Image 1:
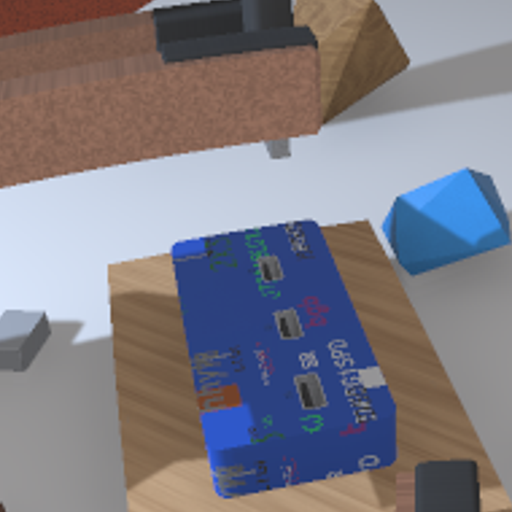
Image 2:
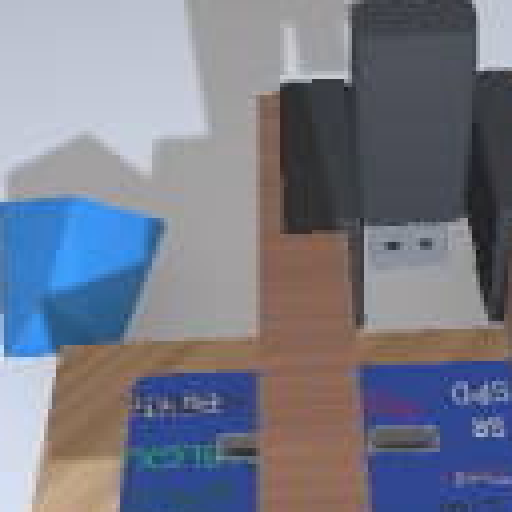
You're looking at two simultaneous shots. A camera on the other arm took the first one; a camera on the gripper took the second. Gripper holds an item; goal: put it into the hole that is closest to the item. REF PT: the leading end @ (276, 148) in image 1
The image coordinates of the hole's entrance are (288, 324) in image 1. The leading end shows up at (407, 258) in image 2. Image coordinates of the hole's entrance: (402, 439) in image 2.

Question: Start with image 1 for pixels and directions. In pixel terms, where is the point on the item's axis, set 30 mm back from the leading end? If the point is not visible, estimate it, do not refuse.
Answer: (267, 26)
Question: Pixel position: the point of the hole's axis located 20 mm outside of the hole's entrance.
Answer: (282, 258)
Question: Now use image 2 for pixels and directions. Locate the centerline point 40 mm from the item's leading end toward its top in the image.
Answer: (412, 61)
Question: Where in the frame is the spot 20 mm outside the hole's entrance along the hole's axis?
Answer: (404, 375)
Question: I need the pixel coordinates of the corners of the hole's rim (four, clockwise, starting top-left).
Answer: (369, 430), (433, 427), (436, 448), (371, 451)
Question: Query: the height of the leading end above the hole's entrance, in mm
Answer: 50.1 mm
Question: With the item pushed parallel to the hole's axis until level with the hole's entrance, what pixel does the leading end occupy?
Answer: (403, 436)
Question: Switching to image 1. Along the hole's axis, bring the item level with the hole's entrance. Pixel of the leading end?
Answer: (291, 324)
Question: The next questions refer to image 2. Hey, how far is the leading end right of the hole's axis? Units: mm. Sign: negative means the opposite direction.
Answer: 0.1
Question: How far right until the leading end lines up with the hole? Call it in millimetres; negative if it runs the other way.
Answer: -0.1
